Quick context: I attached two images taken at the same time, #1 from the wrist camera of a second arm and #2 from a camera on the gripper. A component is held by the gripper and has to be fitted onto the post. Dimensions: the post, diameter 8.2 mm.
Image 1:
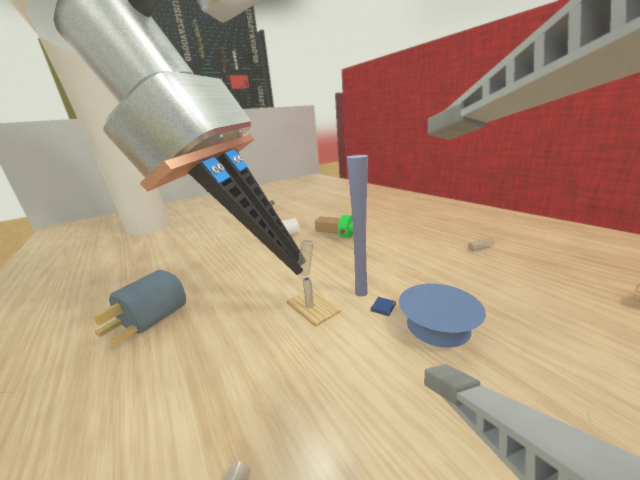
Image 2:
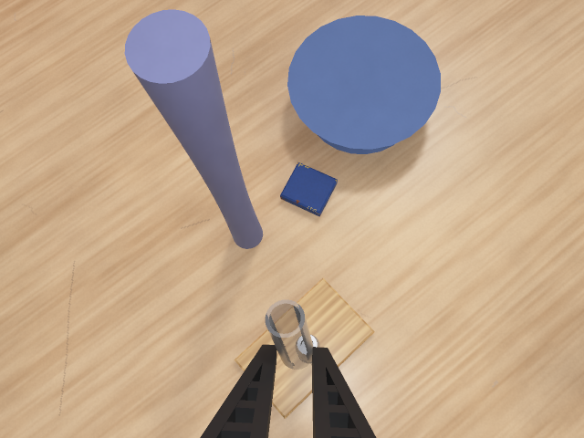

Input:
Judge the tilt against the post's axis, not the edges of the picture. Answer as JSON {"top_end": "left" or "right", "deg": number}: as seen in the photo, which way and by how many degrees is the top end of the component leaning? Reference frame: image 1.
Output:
{"top_end": "right", "deg": 13.3}
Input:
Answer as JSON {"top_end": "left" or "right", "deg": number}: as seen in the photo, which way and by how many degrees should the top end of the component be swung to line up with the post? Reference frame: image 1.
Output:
{"top_end": "left", "deg": 13.3}
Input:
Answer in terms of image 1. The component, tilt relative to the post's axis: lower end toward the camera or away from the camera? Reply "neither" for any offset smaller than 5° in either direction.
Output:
neither
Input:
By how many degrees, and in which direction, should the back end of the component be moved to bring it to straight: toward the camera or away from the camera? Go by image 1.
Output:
1.8°, toward the camera
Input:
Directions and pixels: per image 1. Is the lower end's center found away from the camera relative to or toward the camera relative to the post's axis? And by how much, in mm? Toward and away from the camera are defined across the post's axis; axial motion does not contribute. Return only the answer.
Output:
3.5 mm away
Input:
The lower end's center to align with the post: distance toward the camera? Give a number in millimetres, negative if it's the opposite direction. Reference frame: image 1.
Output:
+3.5
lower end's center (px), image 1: [303, 273]
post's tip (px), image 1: [306, 279]
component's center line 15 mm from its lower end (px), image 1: [305, 257]
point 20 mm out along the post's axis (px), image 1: [304, 257]
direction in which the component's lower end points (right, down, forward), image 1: [-0.15, 0.93, 0.33]
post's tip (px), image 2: [307, 344]
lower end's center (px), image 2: [297, 352]
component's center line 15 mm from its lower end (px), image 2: [291, 336]
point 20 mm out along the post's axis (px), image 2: [305, 337]
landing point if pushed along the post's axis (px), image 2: [297, 353]
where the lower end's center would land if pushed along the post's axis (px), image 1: [303, 277]
